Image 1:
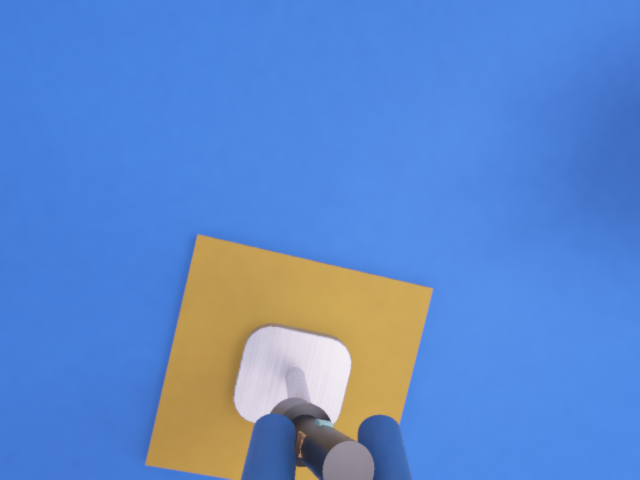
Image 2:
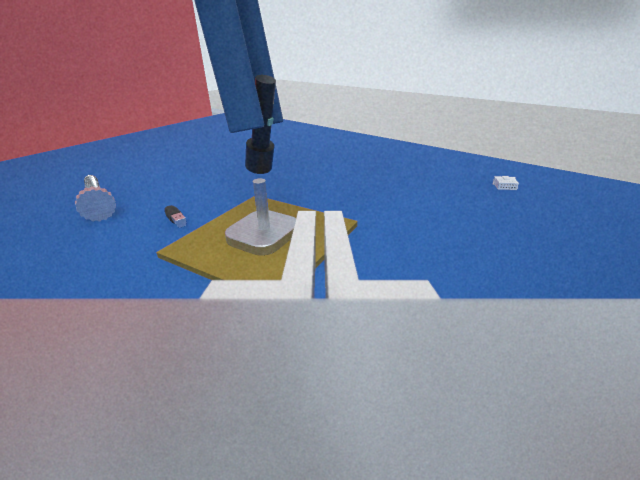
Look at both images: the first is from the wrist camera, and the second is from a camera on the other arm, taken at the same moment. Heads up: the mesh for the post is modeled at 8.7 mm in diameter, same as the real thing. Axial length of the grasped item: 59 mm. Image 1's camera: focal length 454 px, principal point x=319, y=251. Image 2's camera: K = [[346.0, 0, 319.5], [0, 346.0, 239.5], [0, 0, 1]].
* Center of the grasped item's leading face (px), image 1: x=293, y=425
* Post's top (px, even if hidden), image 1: x=301, y=411
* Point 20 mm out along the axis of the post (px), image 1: x=305, y=438
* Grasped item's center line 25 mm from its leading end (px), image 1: x=311, y=439
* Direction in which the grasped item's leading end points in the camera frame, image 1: [-0.26, 0.20, 0.94]
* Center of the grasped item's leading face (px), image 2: x=258, y=166
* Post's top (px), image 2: x=259, y=180
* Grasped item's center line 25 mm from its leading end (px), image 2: x=261, y=133
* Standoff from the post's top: 9.1 mm
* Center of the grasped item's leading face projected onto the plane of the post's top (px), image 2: x=260, y=179
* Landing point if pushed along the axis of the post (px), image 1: x=291, y=414

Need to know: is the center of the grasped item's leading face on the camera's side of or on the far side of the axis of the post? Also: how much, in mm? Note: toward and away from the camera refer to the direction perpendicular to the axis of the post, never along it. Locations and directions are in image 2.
3.3 mm to the far side

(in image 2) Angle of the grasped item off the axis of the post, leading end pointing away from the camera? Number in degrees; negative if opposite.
15

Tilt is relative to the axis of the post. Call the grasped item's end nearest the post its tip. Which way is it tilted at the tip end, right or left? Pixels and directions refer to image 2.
left

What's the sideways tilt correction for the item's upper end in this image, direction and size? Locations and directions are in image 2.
Left, 9°

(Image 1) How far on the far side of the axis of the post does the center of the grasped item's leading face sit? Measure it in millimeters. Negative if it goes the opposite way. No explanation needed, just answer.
0.4
